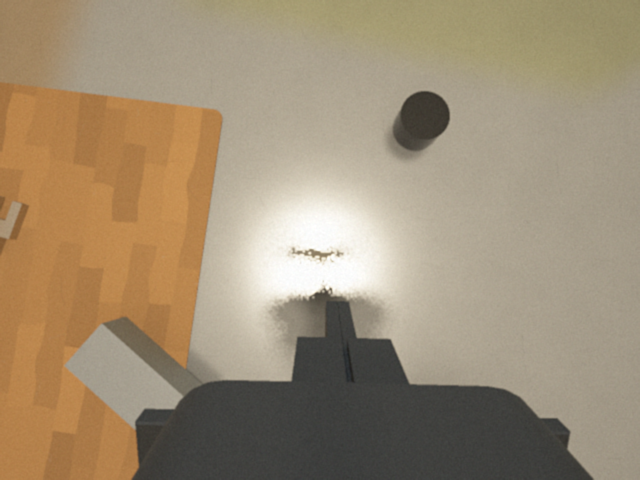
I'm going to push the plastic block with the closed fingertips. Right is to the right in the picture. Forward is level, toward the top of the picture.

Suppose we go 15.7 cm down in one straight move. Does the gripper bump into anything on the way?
No
